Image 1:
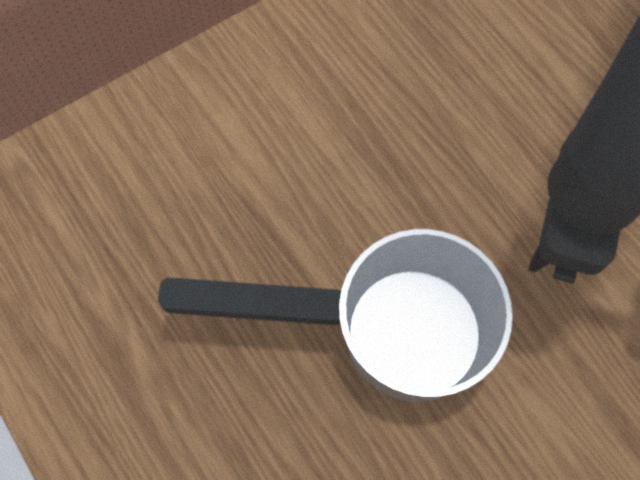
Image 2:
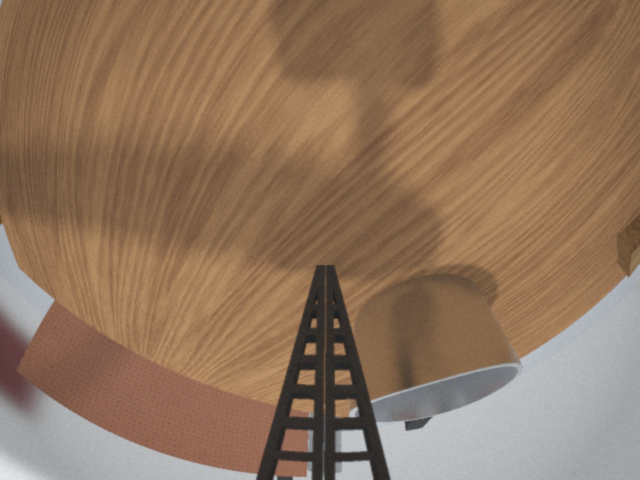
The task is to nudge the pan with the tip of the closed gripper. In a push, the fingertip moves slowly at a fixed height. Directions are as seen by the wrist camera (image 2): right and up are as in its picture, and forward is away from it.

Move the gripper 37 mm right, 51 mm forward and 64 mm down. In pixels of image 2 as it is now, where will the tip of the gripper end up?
[372, 344]

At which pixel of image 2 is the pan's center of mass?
[426, 355]

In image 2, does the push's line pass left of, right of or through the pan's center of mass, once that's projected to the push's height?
Left of it

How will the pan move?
It slides, and turns counterclockwise by about 25° (seen from above).
